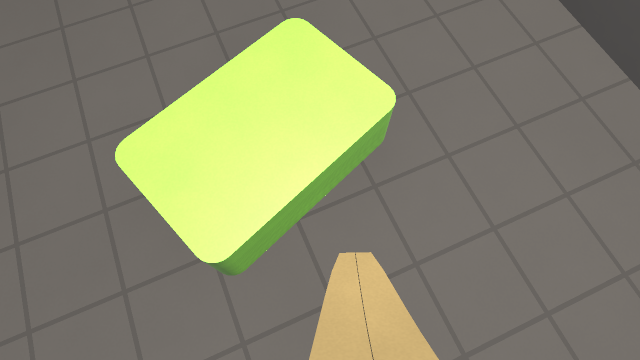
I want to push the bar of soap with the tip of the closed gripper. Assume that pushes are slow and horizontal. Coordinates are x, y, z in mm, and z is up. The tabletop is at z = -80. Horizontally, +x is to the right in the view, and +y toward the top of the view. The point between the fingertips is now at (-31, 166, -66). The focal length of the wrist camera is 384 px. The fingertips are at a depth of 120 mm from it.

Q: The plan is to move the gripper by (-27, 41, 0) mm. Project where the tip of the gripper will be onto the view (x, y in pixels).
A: (272, 148)

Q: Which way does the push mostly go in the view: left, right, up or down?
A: up

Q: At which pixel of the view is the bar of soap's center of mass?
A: (264, 141)

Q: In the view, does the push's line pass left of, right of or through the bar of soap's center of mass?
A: Through it

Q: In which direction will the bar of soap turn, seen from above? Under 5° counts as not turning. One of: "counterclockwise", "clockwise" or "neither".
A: neither

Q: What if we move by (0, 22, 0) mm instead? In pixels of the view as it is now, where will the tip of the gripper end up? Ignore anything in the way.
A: (352, 197)

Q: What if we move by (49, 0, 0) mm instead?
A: (511, 264)
